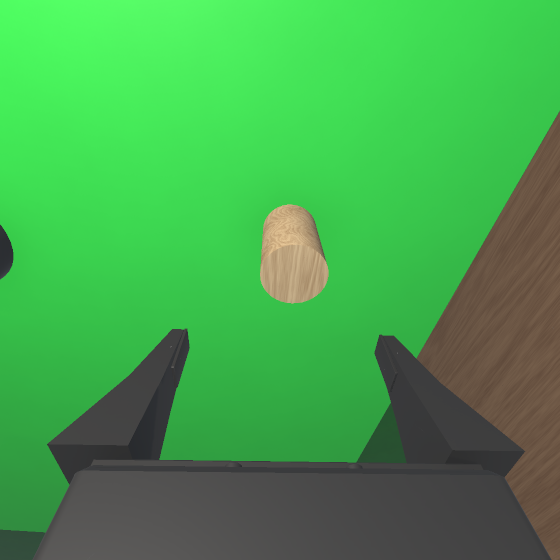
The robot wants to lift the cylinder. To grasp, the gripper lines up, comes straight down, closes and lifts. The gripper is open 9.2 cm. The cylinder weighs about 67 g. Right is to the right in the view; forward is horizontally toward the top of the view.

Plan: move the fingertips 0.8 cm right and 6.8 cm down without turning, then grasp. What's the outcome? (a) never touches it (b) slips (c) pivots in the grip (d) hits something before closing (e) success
e

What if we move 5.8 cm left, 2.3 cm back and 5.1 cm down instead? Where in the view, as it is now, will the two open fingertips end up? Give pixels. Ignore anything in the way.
[121, 312] and [263, 316]

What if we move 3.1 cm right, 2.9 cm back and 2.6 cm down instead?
[257, 344] and [408, 348]

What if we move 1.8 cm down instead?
[195, 315] and [367, 321]

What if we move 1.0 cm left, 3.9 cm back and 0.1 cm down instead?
[181, 390] and [347, 394]

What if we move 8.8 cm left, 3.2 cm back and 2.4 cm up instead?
[0, 426] and [197, 429]

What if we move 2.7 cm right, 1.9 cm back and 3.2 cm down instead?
[251, 325] and [402, 329]

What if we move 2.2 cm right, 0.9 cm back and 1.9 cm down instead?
[239, 327] and [405, 332]
